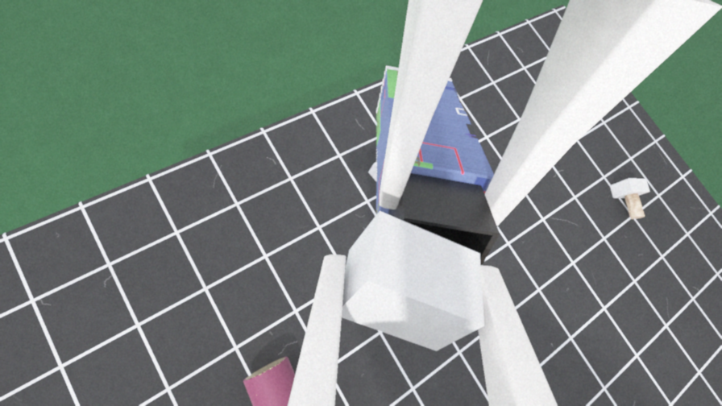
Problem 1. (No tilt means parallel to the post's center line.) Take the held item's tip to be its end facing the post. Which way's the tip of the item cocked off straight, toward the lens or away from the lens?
Toward
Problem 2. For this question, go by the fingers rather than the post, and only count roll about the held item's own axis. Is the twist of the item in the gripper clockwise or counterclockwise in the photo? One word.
clockwise
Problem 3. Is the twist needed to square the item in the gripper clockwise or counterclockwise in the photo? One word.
counterclockwise
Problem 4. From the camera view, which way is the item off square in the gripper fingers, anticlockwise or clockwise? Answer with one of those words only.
clockwise
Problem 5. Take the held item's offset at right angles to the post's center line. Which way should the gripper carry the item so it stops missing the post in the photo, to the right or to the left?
It should carry it to the right.
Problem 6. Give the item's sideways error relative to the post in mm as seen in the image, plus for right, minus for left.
-8.4 mm
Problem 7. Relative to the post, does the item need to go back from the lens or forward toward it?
Back from the lens, 3.2 mm.
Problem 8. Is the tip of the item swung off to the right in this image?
Yes.
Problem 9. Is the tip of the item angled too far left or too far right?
Too far right
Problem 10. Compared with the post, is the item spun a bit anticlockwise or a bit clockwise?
clockwise
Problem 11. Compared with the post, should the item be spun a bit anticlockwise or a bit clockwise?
anticlockwise
